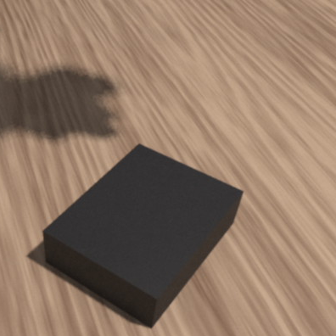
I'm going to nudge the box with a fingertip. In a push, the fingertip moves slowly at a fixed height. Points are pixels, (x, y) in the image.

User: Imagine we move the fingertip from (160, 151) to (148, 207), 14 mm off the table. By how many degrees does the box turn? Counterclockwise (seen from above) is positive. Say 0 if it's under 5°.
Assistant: 0

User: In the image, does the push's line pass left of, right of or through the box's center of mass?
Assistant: Through it

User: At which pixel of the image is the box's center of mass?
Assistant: (144, 226)
